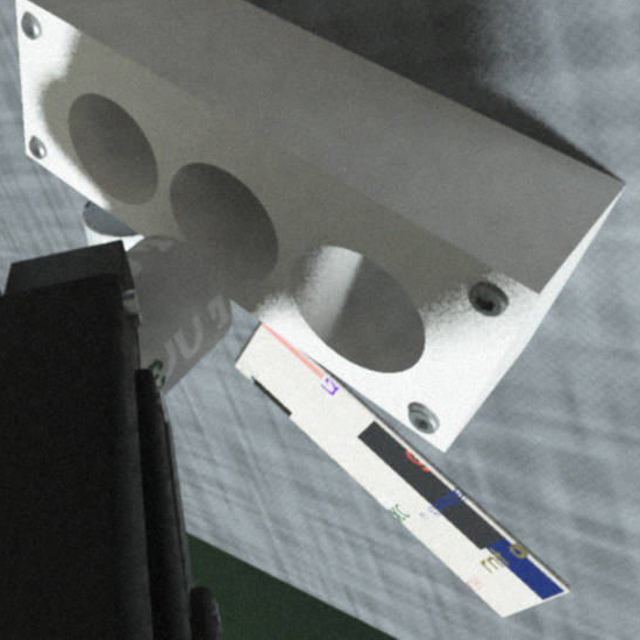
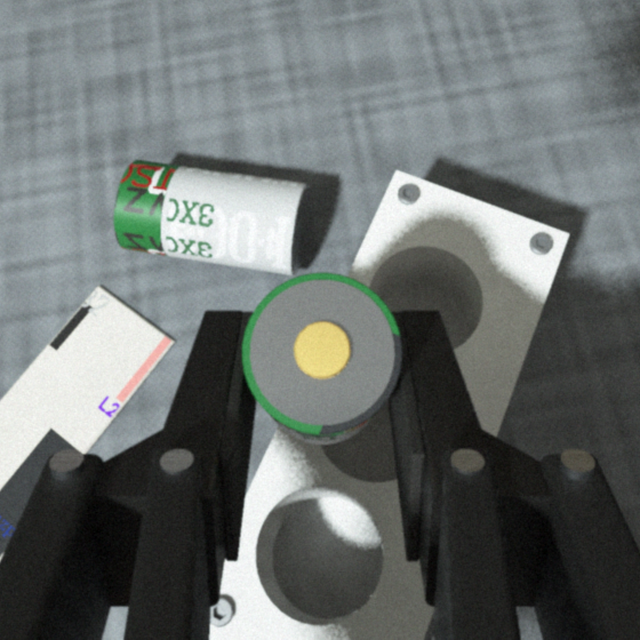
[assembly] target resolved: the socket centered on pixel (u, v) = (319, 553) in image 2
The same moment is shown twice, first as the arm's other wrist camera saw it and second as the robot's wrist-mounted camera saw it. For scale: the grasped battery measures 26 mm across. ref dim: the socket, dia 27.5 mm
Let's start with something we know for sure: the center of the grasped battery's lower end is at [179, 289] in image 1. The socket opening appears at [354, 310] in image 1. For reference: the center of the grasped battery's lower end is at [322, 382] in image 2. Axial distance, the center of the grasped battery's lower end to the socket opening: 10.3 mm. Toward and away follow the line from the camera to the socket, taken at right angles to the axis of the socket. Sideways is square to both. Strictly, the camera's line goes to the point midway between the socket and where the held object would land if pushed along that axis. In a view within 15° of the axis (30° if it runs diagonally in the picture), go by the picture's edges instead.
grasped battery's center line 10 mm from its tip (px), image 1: [149, 316]
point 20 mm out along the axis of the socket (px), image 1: [288, 377]
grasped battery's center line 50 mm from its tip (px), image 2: [322, 350]
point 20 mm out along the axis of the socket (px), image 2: [311, 550]
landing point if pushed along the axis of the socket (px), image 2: [325, 392]
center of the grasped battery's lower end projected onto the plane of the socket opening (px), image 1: [211, 263]
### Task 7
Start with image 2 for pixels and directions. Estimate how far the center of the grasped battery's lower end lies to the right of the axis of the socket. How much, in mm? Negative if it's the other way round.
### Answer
1.4
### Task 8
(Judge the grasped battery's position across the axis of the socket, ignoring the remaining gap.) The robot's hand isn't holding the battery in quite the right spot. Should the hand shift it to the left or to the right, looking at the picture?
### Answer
It should shift it to the left.
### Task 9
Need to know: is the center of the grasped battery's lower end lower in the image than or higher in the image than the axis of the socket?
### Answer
higher
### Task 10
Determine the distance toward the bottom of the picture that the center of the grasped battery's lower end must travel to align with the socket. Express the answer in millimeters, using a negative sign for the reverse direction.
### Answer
34.1
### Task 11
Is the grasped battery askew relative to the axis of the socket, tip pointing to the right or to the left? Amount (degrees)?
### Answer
left, 4°
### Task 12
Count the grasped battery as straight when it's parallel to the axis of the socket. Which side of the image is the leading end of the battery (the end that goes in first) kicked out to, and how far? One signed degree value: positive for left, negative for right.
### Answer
4°
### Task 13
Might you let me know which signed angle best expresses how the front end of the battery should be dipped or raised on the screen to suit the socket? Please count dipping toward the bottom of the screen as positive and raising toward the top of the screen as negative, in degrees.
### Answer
+6°
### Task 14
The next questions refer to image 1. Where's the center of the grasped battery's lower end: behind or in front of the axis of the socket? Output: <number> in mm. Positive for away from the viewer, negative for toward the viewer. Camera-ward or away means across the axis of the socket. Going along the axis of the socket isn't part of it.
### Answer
23.3
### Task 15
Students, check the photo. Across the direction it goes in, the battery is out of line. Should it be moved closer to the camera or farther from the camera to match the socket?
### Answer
Closer
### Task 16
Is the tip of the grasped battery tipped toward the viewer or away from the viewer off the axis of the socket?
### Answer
away
